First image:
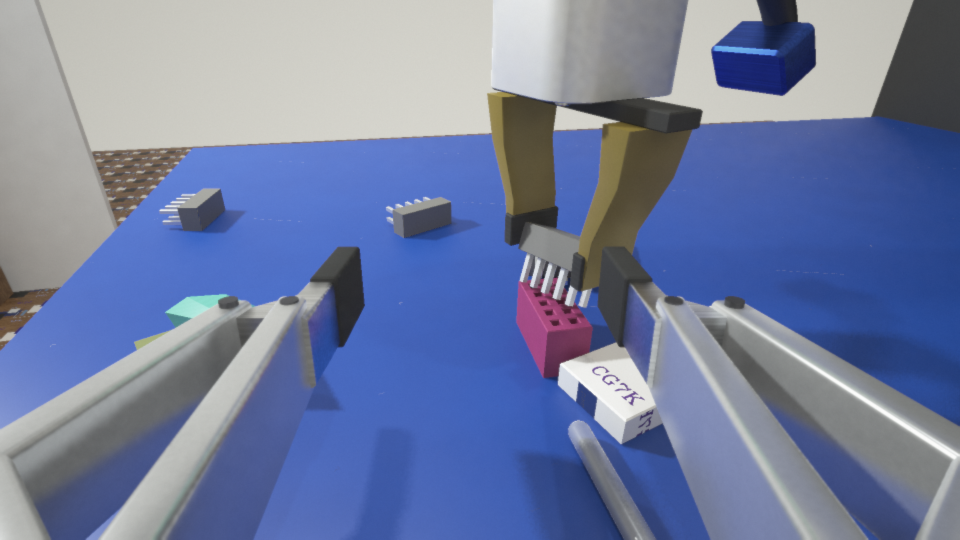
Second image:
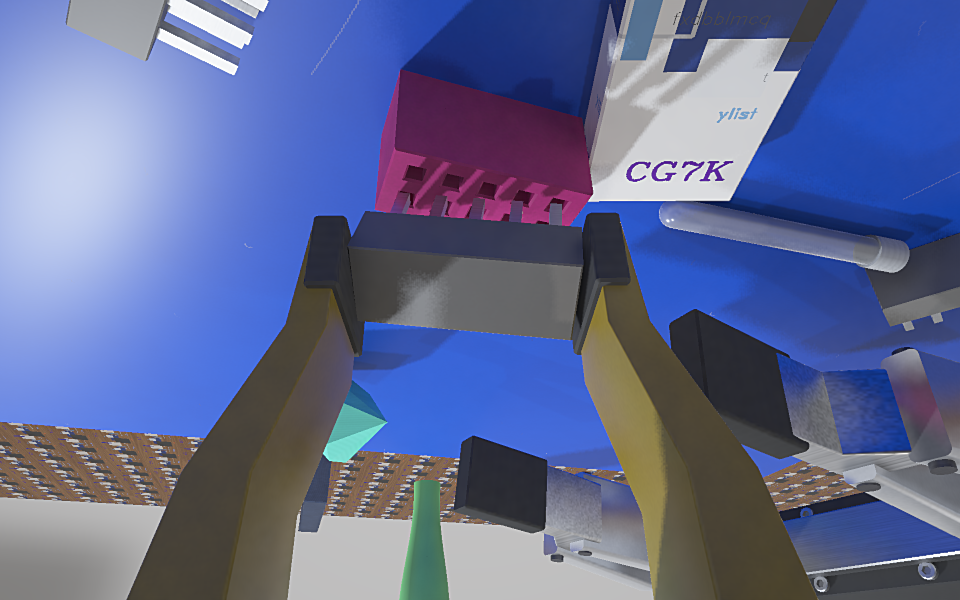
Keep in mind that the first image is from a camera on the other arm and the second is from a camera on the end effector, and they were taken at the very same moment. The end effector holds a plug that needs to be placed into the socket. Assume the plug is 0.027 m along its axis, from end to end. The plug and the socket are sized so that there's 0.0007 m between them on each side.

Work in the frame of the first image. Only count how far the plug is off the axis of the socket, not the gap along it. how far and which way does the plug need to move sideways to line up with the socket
1 mm right

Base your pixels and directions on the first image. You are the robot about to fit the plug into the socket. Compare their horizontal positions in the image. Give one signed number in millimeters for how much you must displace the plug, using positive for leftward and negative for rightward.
-1 mm

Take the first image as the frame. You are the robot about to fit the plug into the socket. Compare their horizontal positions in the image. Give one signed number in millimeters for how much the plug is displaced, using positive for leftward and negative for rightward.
+1 mm

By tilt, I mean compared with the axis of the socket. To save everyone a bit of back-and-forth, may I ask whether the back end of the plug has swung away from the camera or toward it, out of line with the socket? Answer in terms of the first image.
Away

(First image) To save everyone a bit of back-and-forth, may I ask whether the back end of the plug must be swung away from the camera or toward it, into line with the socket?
Toward

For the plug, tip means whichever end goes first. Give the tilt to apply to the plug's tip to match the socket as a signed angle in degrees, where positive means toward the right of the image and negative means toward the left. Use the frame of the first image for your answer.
+10°
